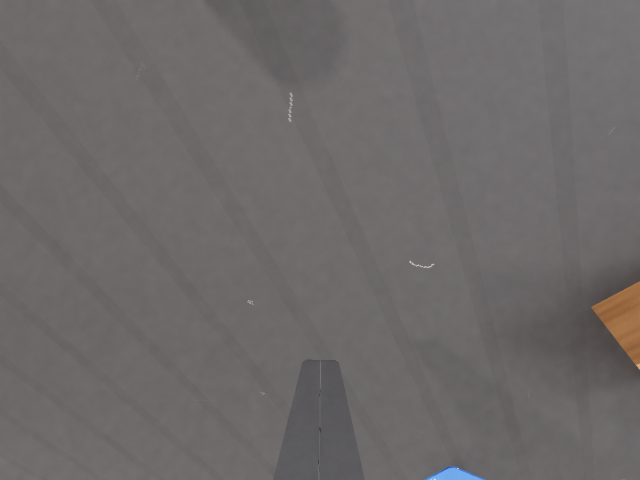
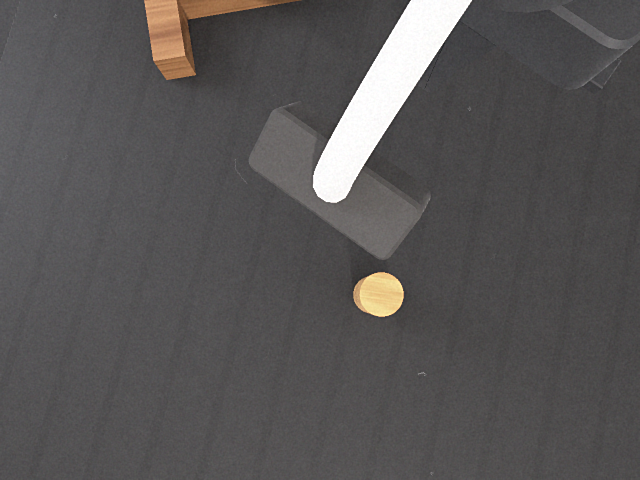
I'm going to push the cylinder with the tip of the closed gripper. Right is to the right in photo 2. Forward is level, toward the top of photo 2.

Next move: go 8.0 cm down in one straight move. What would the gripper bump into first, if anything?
The table
